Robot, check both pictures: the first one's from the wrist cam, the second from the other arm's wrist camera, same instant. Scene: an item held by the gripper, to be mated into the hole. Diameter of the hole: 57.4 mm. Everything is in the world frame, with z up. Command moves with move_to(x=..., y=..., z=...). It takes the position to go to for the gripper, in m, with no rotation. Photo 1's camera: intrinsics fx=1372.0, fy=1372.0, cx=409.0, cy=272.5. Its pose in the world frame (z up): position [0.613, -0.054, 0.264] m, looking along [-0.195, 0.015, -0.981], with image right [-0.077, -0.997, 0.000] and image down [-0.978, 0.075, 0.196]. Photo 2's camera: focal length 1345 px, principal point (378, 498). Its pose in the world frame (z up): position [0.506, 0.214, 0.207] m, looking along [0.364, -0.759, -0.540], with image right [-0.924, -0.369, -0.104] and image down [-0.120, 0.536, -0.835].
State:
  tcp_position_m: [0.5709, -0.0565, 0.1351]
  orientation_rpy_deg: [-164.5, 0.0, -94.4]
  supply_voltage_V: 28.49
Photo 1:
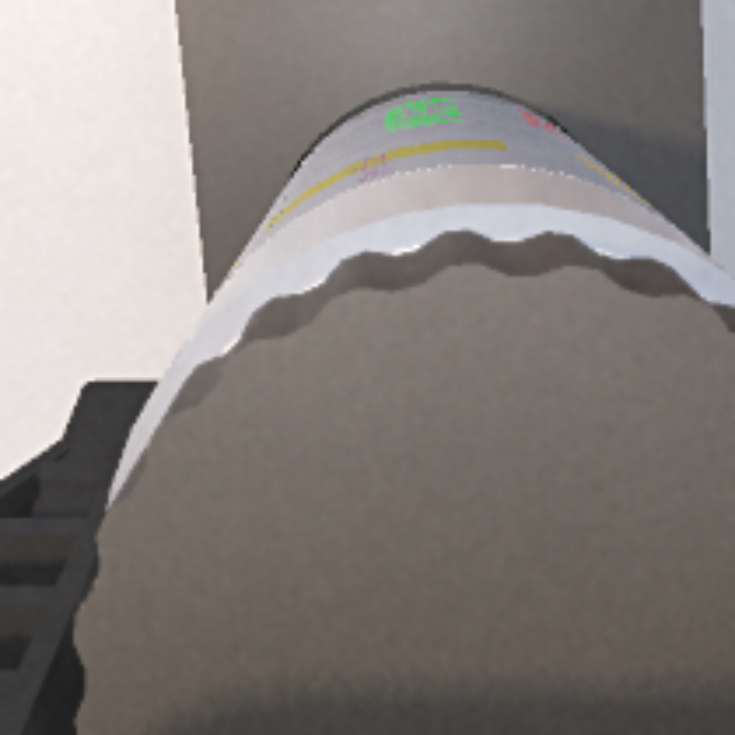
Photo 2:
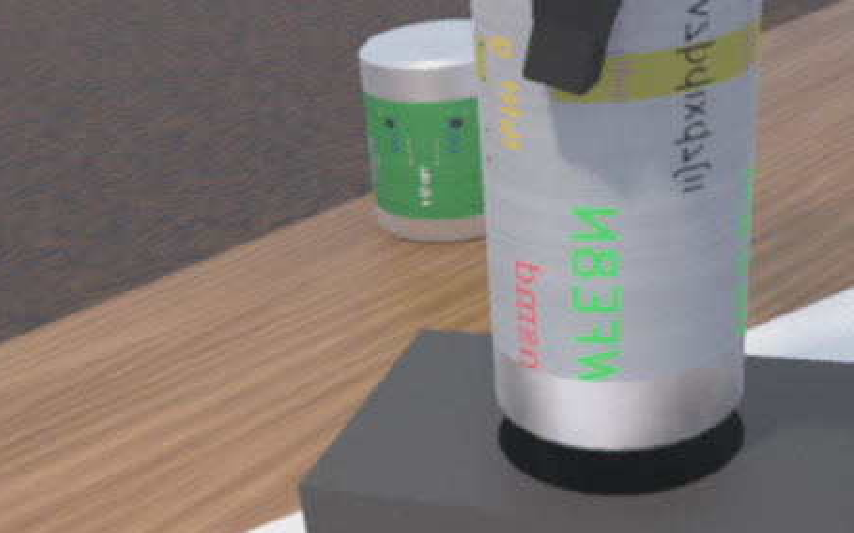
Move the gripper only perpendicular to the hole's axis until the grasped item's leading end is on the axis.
move_to(x=0.5707, y=-0.0565, z=0.1351)
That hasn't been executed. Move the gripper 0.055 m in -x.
move_to(x=0.5159, y=-0.0565, z=0.1351)
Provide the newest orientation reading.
[-164.5, 0.0, -94.4]
